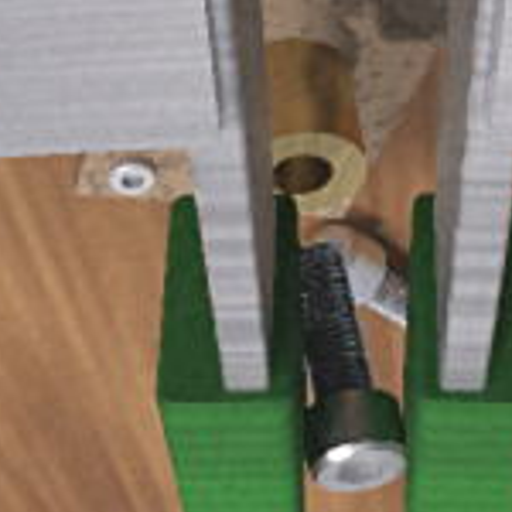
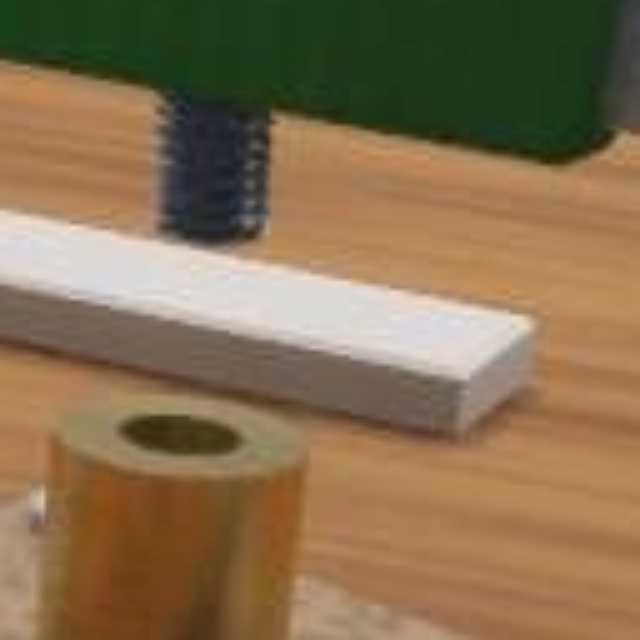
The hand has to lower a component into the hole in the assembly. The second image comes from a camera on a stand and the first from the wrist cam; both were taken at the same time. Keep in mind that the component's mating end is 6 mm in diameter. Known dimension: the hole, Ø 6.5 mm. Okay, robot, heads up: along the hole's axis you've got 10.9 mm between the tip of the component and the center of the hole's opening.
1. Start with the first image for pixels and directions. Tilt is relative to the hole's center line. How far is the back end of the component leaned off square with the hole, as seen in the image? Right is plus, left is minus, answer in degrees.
4.5°
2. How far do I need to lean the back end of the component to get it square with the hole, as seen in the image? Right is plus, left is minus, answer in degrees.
-4.5°
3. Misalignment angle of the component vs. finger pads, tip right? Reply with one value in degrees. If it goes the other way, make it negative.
-11.4
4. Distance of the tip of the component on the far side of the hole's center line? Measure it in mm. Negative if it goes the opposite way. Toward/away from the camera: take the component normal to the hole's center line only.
-0.6
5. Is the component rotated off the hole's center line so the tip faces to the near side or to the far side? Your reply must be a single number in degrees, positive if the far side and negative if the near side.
-2.7
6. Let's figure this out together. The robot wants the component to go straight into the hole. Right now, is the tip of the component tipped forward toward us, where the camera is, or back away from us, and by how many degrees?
Forward toward us, 2.7 degrees.
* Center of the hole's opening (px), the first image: (301, 174)
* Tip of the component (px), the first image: (313, 257)
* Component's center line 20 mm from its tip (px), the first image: (354, 438)
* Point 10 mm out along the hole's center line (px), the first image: (312, 253)
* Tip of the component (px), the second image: (211, 231)
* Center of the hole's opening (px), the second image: (180, 434)
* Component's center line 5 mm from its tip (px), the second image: (213, 135)
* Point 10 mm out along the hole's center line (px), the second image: (198, 246)
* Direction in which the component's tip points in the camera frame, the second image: [0.00, 0.94, 0.34]
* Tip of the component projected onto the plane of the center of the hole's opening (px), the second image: (191, 437)
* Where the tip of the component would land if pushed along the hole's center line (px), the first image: (301, 171)
